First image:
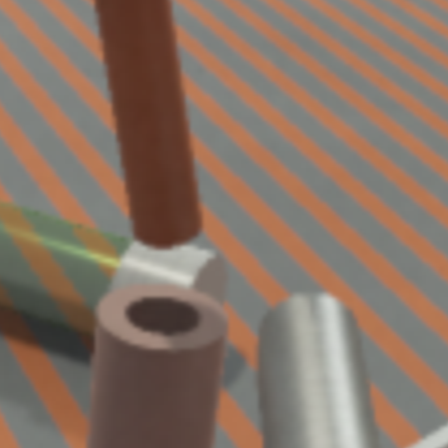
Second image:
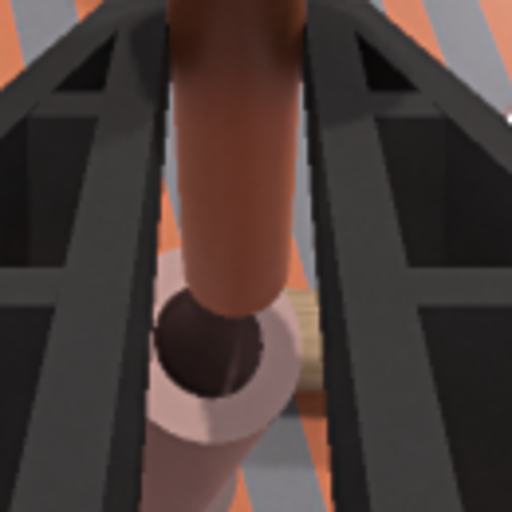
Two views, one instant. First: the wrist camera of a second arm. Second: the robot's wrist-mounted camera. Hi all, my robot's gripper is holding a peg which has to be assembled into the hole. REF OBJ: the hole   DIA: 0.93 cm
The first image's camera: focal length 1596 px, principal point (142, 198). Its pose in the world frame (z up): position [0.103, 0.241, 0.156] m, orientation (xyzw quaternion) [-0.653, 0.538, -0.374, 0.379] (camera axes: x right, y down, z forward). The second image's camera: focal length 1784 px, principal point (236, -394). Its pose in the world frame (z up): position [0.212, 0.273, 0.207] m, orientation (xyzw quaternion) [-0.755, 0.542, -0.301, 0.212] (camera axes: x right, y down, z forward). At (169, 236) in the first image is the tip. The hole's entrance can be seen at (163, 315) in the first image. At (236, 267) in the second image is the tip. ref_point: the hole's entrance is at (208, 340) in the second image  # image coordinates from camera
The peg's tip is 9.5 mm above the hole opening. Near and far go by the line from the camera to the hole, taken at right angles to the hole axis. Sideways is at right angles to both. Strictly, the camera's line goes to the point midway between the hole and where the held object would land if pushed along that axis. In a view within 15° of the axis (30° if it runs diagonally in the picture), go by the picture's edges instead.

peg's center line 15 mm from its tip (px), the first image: (151, 122)
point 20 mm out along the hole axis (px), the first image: (178, 165)
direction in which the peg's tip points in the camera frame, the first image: [0.14, 0.88, 0.45]
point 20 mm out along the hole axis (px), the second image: (265, 247)
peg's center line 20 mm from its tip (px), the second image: (236, 158)
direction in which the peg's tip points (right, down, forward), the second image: [0.00, 0.67, 0.75]
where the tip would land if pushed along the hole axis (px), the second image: (210, 310)
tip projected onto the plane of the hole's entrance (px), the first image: (162, 305)

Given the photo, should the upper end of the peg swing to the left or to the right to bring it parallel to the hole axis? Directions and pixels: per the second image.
right

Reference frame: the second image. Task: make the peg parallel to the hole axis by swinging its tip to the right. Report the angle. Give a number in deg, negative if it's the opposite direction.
-11

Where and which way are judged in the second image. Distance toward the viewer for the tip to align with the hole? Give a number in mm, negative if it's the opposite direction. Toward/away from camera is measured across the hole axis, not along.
2.2

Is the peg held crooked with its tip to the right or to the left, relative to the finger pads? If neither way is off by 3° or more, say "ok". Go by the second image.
ok

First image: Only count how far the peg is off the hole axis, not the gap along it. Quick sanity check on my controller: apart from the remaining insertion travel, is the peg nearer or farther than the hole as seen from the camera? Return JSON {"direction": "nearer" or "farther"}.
{"direction": "farther"}

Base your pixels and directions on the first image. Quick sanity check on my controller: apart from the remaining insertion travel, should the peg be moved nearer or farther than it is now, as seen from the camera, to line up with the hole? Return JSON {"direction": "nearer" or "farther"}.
{"direction": "nearer"}
